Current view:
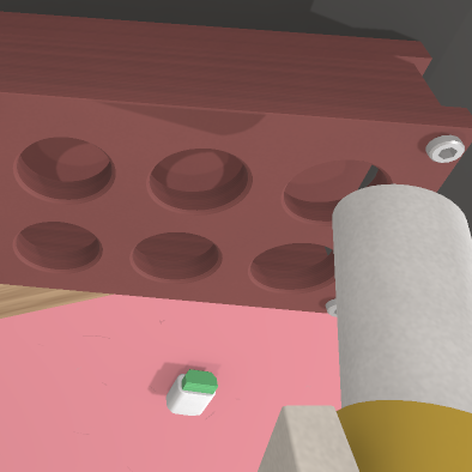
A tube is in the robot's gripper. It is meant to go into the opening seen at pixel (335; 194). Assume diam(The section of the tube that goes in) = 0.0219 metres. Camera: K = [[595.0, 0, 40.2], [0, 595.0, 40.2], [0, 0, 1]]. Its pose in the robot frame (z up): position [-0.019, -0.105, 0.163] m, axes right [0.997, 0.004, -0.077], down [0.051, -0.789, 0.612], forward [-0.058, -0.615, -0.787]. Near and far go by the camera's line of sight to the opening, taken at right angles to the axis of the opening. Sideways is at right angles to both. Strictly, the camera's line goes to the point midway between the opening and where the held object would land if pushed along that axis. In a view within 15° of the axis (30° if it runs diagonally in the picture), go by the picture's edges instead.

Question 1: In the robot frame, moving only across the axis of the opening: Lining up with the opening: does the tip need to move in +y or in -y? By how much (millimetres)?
18.9 mm -y

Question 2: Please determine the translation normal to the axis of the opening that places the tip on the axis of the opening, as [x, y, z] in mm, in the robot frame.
[0.8, -18.9, 0.0]

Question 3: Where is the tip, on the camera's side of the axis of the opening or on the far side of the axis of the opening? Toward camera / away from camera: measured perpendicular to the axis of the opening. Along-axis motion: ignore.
camera's side

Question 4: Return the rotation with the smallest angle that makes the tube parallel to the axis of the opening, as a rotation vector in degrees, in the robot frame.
[0, 15, 0]

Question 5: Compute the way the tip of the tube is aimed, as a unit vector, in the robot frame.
[0.25, 0.00, -0.97]
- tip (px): [396, 220]
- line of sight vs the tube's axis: 51 degrees
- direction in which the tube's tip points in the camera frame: [0.33, -0.58, 0.74]
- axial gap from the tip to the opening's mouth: 20.5 mm
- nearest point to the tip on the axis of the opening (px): [366, 275]
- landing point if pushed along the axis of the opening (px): [359, 139]
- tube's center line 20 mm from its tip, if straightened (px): [444, 324]
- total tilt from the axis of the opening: 15 degrees
